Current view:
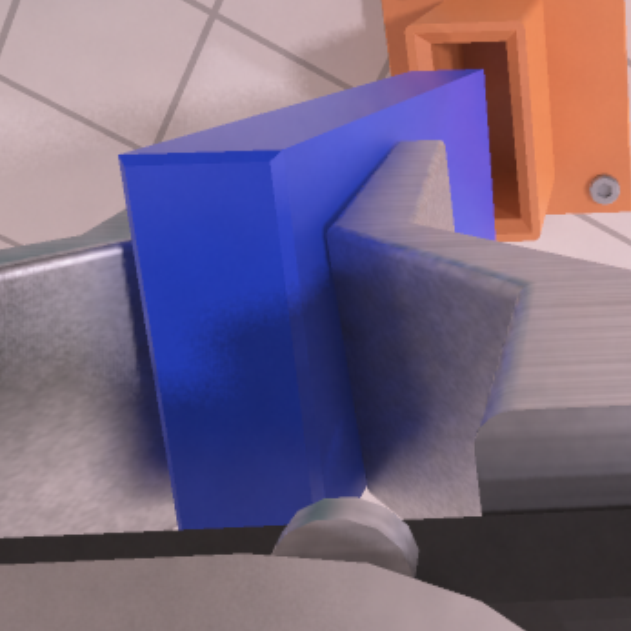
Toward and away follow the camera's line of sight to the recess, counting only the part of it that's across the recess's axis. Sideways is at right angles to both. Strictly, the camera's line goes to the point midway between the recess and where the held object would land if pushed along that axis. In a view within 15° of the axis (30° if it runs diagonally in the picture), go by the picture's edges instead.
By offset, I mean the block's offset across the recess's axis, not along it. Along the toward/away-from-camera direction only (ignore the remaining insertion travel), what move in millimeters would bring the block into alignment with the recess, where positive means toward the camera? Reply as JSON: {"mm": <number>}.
{"mm": 1.4}
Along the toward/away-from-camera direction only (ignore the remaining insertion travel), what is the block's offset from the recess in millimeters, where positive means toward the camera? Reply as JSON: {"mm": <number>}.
{"mm": -1.4}
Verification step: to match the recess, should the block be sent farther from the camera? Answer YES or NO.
NO
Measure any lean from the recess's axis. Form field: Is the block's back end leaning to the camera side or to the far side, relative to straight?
The back end leans 6.0° to the camera side.
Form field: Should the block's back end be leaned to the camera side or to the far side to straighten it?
The back end should be leaned 6.0° to the far side.
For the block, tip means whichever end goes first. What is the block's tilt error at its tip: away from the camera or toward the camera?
The tip is off by 6.0° away from the camera.
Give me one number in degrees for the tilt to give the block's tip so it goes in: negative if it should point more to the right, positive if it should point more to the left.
+4.6°
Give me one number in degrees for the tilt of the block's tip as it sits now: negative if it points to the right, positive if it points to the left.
-4.6°
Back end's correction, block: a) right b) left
a
